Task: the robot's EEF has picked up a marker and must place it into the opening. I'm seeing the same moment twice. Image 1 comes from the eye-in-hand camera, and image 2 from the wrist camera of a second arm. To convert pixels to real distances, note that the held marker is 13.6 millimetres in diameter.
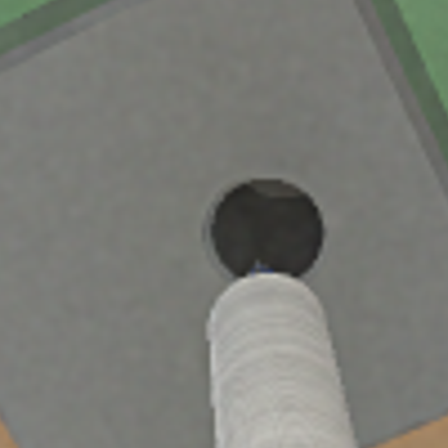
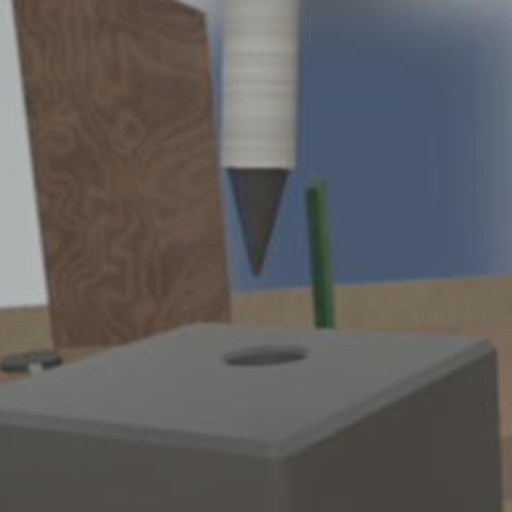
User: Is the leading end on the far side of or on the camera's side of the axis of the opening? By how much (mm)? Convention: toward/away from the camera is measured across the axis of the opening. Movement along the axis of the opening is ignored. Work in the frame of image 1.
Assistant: Camera's side, 1.1 mm

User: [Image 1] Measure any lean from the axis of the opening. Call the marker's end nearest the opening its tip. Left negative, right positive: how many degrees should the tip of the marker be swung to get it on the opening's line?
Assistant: 7°

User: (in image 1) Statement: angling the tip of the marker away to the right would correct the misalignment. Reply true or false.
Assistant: true
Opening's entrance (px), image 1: [266, 235]
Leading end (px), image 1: [258, 267]
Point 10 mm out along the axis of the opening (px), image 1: [262, 261]
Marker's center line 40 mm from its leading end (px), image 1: [279, 404]
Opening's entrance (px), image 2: [266, 355]
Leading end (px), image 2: [256, 275]
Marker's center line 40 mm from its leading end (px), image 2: [260, 55]
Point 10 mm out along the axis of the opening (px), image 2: [261, 303]
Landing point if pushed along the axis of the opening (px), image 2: [262, 354]
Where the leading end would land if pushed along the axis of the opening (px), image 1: [266, 227]

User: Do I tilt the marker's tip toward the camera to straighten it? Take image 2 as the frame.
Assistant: No.

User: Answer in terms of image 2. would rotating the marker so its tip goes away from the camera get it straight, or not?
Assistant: yes
